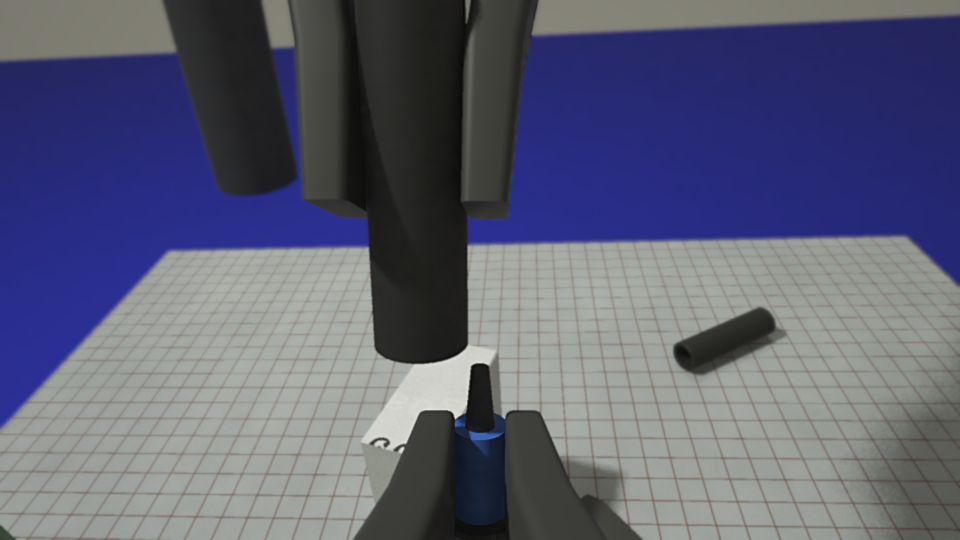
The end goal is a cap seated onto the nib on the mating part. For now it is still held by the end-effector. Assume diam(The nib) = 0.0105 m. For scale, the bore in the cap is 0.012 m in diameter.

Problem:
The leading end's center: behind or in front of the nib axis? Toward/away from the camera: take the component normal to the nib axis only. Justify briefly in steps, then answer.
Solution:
Leading end at [421, 344], nib at [479, 366]
Gap along the axis ≈ 3.9 mm
Pushed straight on, it lands at [422, 365]
Its miss has a component of 2.7 px away from the viewer
Scale that way ≈ 2.65 px/mm
Offset = 2.7 / 2.65 = 1.0 mm
=> behind
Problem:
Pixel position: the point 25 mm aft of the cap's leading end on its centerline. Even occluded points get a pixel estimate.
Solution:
[416, 195]
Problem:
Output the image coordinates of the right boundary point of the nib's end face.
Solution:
[489, 366]
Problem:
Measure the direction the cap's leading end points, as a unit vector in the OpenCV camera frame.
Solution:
[0.00, 0.95, 0.30]
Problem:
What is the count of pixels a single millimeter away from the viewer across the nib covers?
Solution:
2.7
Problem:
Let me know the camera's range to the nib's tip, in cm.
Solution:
10.6 cm
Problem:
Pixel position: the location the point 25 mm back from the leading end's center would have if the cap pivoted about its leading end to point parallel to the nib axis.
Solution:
[416, 195]
